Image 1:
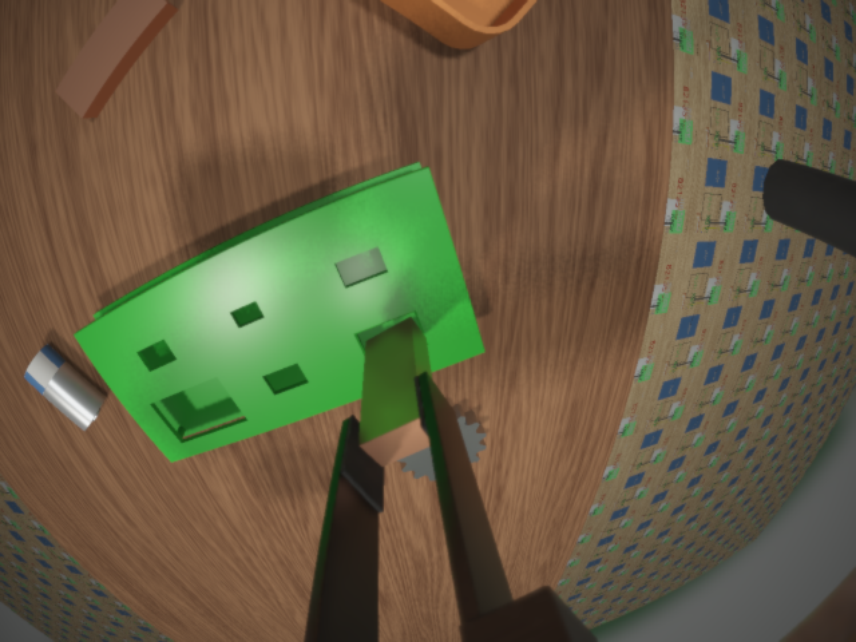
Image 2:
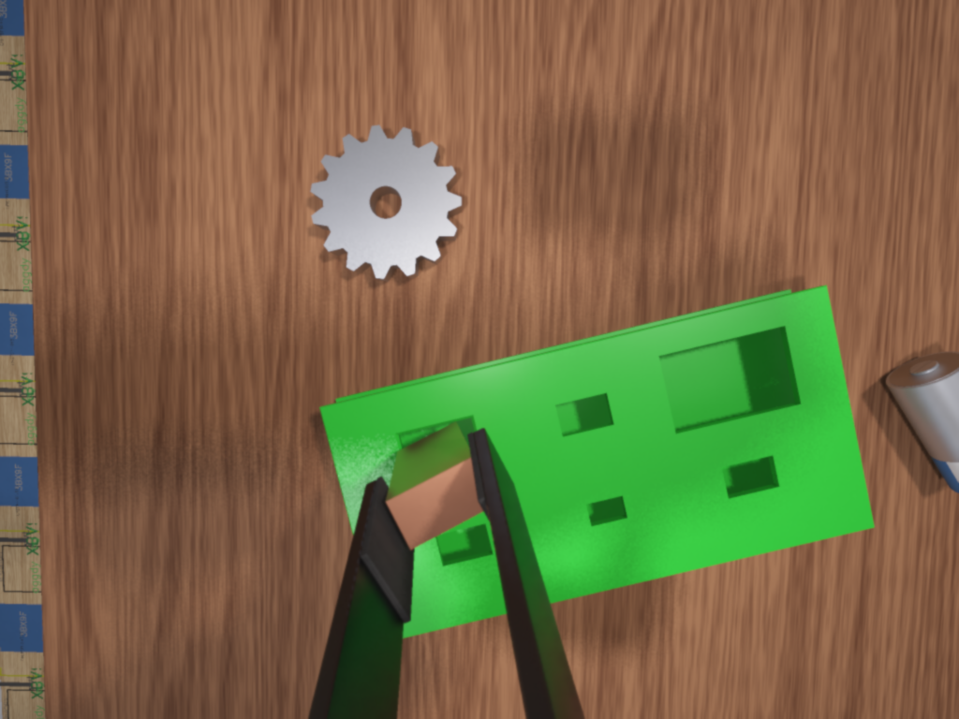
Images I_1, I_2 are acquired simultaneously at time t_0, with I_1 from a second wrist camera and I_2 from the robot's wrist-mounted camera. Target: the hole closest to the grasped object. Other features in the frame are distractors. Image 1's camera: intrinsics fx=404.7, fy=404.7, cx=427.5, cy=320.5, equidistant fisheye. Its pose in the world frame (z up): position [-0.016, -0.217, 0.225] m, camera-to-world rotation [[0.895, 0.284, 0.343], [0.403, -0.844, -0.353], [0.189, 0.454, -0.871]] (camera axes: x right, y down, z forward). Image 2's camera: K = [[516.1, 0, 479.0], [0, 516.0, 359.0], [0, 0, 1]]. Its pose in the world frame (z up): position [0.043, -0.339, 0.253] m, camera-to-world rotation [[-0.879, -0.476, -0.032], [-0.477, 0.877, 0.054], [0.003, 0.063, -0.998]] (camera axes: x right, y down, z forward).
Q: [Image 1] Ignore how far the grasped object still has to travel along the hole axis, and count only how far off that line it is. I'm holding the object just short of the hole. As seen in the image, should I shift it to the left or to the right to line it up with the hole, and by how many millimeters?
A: To the left, 1.8 mm
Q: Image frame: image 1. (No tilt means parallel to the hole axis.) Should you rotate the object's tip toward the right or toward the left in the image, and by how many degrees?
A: Toward the left, 6°
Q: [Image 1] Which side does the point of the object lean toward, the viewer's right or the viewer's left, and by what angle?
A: The viewer's right, 6°
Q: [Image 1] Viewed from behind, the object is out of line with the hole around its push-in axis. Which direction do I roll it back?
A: Clockwise
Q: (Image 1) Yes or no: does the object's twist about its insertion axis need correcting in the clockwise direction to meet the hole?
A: Yes
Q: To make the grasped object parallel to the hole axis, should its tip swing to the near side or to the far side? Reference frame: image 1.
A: Far side
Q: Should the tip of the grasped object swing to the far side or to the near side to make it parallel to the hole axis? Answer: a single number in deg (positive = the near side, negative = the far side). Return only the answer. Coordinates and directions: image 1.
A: -2
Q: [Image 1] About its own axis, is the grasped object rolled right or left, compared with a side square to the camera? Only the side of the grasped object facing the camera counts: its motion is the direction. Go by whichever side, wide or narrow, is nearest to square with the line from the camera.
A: Left
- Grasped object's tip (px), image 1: (396, 339)
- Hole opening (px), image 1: (392, 339)
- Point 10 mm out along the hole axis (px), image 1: (394, 351)
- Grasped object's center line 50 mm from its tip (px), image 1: (399, 418)
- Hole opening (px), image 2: (440, 449)
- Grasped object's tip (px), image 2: (435, 452)
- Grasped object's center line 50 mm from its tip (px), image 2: (440, 490)
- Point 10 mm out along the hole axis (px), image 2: (438, 456)
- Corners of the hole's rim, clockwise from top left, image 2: (398, 435), (471, 418), (482, 463), (409, 480)
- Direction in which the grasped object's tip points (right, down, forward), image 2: [-0.11, -0.02, 0.99]
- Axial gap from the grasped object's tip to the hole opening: 1.5 mm
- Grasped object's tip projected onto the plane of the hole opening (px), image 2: (435, 451)
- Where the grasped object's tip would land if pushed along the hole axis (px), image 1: (395, 337)
